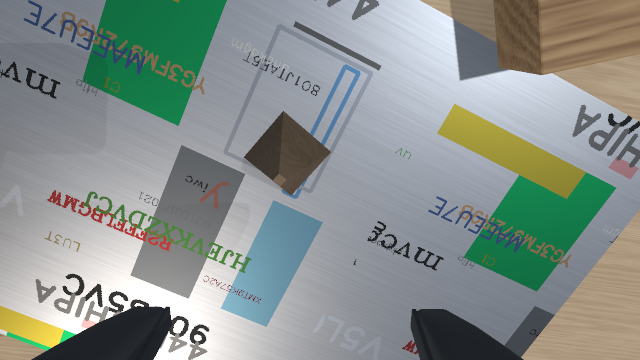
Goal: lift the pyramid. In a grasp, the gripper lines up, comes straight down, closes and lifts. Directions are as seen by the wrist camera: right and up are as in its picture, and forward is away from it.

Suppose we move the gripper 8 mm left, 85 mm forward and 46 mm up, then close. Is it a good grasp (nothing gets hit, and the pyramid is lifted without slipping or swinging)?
No.

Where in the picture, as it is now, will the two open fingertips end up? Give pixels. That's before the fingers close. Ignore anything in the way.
(223, 140) and (347, 141)

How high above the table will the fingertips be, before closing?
25 mm
